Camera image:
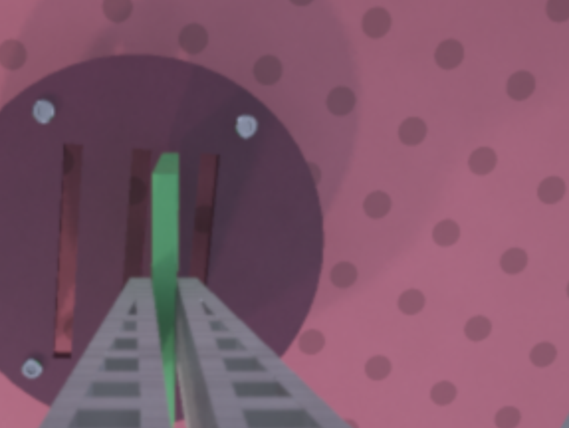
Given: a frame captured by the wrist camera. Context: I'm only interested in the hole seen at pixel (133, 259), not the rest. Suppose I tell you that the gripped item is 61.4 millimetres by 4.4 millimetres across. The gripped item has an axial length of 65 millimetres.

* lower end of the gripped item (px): (169, 264)
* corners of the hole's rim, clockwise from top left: (132, 148), (151, 149), (134, 363), (116, 362)
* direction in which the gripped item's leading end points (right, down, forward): [0.08, -0.22, 0.97]
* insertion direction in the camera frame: [0.00, -0.22, 0.97]
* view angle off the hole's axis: 12°
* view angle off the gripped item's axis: 12°
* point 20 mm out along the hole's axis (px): (134, 275)
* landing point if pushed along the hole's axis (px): (168, 261)
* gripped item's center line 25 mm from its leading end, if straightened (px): (175, 285)
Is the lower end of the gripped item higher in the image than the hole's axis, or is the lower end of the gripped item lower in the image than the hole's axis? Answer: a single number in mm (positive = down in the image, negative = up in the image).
1
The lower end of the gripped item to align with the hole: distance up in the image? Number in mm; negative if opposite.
1
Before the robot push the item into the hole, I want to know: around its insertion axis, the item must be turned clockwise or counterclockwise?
Clockwise
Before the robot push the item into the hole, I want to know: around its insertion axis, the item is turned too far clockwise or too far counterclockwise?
Too far counterclockwise
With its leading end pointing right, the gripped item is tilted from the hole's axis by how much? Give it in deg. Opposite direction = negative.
5
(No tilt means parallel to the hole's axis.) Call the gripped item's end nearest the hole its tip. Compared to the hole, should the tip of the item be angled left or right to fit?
Left.
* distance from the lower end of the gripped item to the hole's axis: 10 mm
